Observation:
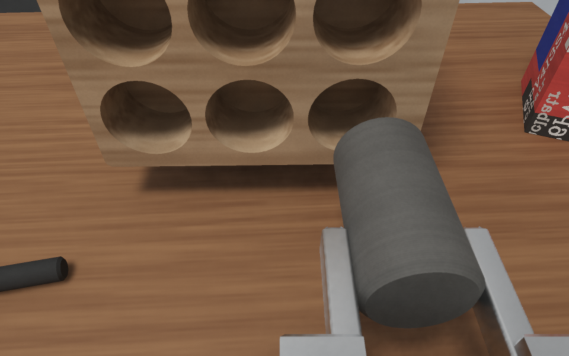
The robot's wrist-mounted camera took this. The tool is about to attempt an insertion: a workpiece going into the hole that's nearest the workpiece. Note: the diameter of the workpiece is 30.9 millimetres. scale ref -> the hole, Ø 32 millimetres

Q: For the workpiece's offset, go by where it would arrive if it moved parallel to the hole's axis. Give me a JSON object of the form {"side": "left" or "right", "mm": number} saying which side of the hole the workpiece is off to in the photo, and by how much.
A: {"side": "right", "mm": 5.7}
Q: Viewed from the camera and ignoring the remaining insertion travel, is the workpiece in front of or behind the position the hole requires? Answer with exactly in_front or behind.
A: behind
